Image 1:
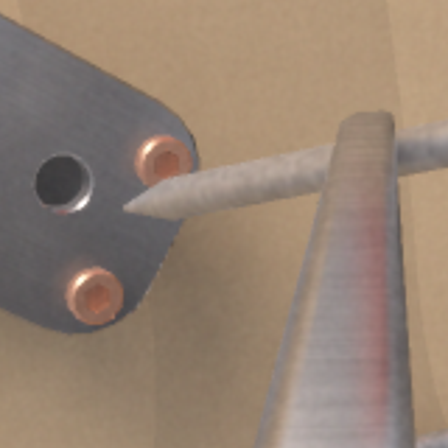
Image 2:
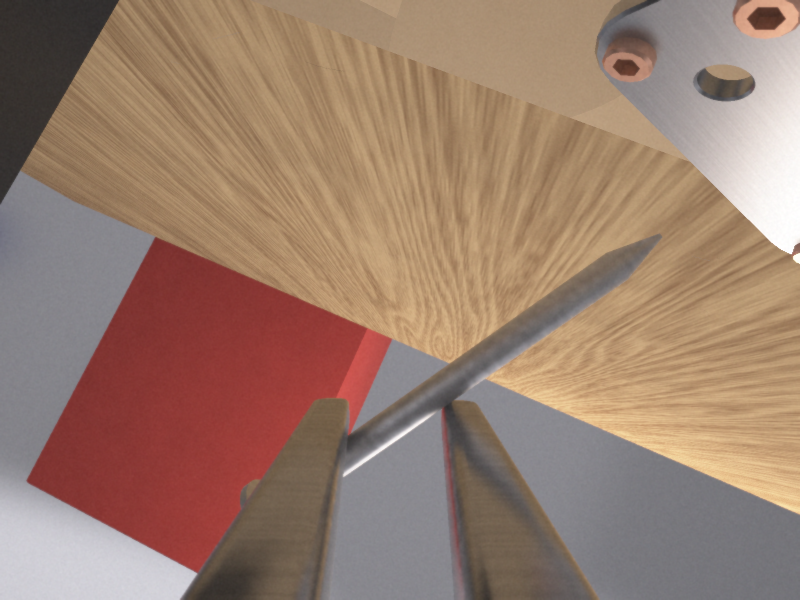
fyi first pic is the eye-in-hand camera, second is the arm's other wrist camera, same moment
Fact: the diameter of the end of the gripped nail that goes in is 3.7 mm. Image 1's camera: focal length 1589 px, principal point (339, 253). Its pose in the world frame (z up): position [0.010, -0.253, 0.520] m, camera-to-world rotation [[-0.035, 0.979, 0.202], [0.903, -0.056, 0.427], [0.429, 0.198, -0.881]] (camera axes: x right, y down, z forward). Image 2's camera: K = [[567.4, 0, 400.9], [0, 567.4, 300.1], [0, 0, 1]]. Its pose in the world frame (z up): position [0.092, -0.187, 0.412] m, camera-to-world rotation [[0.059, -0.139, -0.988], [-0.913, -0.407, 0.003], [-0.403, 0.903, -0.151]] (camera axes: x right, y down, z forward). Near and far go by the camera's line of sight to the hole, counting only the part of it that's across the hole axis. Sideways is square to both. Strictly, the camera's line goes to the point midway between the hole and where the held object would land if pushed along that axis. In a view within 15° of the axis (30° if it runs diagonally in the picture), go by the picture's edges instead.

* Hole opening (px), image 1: (63, 183)
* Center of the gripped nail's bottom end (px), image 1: (124, 208)
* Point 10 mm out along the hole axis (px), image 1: (92, 200)
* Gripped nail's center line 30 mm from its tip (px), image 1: (403, 152)
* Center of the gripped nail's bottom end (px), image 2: (660, 235)
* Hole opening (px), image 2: (723, 83)
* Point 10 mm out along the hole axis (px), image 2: (693, 162)
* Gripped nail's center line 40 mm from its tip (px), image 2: (365, 442)
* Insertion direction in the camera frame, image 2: [0.40, -0.90, 0.15]
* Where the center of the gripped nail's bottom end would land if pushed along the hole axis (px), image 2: (717, 86)
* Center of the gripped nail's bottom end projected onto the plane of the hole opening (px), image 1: (66, 175)

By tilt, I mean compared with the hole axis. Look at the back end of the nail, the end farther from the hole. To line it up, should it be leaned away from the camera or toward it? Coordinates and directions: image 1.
Toward it

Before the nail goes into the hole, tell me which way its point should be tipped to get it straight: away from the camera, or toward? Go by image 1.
Away

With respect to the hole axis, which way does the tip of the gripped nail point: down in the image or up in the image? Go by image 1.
Down

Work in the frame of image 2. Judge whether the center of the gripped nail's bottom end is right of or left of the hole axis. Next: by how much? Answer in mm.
Left, 1 mm
